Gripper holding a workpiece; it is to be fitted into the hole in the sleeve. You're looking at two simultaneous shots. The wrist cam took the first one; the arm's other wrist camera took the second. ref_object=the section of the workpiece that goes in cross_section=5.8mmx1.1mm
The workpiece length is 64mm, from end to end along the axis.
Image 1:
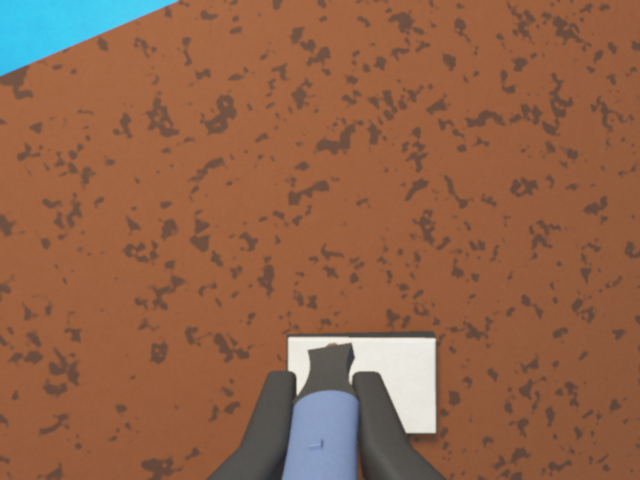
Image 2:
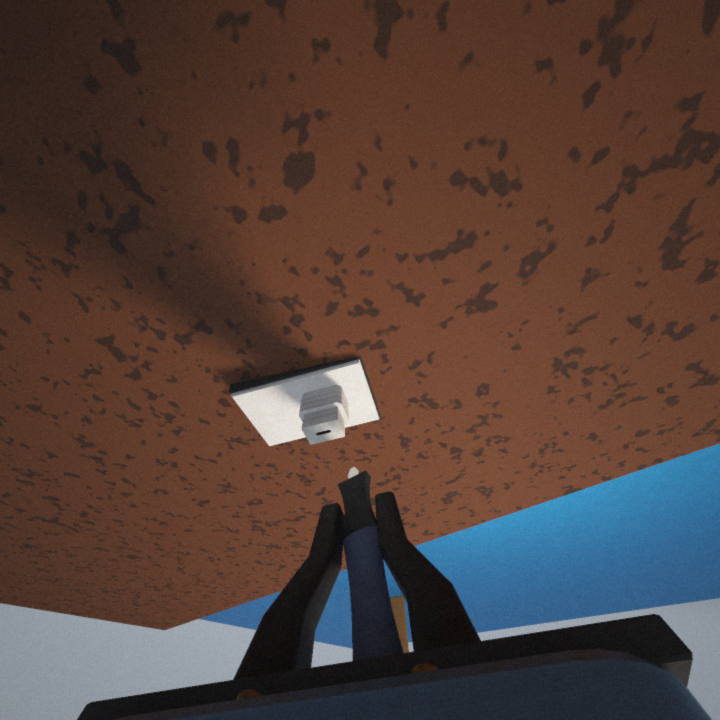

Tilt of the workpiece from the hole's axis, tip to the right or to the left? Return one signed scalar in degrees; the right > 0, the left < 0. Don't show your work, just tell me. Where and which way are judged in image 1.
6.4
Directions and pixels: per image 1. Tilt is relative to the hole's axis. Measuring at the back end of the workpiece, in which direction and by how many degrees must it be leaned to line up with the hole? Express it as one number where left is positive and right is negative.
-6.4°
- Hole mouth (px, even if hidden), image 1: (344, 426)
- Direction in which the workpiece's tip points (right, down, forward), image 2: [-0.13, -0.44, 0.89]
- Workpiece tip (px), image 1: (332, 343)
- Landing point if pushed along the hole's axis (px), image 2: (352, 467)
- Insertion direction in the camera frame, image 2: [-0.07, -0.56, 0.83]
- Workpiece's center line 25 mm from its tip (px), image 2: (359, 520)
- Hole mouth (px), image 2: (323, 432)
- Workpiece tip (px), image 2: (352, 468)
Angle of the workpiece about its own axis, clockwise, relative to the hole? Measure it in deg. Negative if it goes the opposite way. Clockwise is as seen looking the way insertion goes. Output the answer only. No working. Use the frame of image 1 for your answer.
-12.7
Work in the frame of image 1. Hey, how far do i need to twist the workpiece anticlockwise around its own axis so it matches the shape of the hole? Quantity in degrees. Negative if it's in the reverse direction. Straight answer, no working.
-12.7
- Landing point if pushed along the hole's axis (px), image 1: (331, 343)
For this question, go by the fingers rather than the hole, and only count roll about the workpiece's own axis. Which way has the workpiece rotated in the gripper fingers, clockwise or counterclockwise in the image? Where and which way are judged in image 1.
Counterclockwise
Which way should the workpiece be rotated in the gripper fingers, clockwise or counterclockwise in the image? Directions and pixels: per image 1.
Clockwise
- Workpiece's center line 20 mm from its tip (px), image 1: (328, 379)
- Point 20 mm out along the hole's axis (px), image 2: (320, 477)
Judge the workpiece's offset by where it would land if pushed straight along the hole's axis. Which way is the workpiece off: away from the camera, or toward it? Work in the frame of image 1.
toward
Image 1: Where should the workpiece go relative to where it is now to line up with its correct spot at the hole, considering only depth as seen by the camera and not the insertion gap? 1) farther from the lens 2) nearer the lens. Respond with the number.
1
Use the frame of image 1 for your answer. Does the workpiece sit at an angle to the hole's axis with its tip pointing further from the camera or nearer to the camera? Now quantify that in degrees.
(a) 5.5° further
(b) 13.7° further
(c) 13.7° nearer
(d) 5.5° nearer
d
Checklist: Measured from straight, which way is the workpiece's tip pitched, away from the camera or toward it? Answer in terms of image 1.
The tip is pitched 5.5° toward the camera.
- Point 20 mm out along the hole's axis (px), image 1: (352, 478)
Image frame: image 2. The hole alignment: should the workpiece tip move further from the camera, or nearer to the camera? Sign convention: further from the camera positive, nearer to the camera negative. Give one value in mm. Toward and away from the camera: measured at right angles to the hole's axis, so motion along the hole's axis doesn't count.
-24.9
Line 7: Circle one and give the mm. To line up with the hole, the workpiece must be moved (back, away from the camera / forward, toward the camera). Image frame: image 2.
Forward, toward the camera, 24.9 mm
